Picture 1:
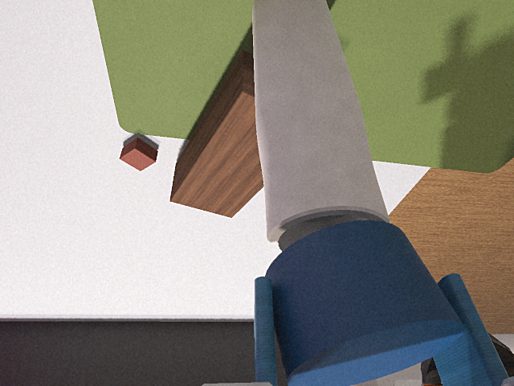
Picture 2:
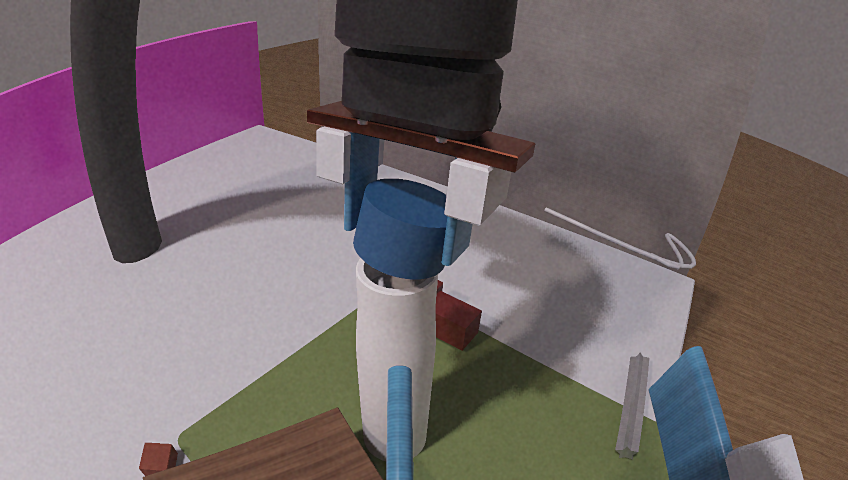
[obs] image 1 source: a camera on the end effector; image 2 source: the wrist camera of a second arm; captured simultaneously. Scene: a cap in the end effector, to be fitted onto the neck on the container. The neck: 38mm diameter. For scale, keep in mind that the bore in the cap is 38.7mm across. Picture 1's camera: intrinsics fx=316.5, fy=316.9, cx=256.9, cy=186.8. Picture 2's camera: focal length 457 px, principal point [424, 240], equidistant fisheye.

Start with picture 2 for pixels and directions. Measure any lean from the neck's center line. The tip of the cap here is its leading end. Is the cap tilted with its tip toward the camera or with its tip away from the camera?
It's tilted 4° with its tip toward the camera.
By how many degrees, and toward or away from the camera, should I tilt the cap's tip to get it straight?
4 degrees, away from the camera.
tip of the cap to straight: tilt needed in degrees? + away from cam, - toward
+4°
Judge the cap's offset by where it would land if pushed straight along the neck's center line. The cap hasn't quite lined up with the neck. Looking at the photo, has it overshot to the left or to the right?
It has overshot to the right.
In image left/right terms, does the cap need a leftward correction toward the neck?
Yes
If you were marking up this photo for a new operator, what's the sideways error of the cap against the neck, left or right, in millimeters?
Right, 1 mm
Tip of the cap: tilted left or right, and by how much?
Left by 13°
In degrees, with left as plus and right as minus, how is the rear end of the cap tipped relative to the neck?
-13°
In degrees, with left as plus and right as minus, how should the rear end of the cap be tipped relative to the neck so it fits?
+13°
